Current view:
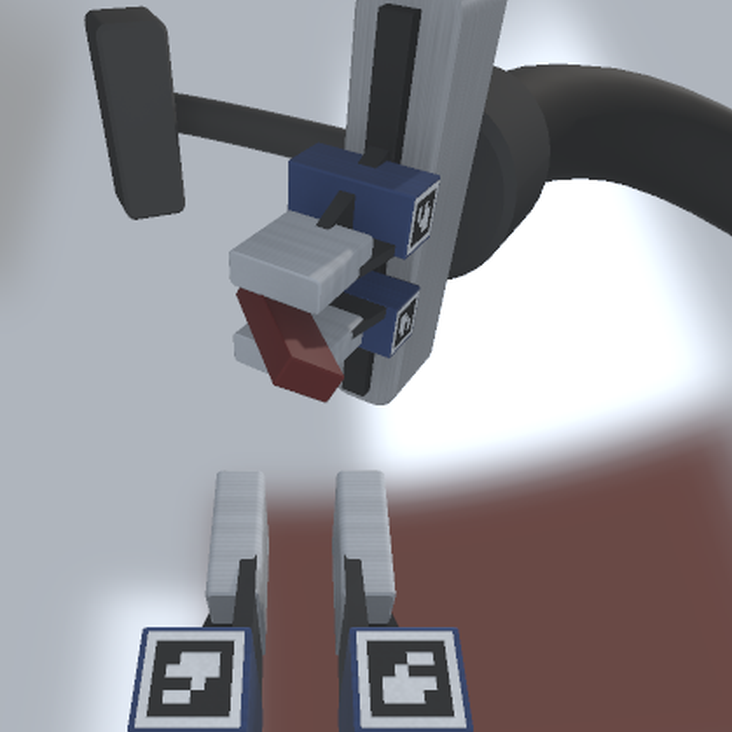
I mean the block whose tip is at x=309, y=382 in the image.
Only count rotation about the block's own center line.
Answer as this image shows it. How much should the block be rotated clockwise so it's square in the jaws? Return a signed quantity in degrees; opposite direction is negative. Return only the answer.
-31
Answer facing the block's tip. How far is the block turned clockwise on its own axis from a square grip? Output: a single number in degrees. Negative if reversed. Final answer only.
31
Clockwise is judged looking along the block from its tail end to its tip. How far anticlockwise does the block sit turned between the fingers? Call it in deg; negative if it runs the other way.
31
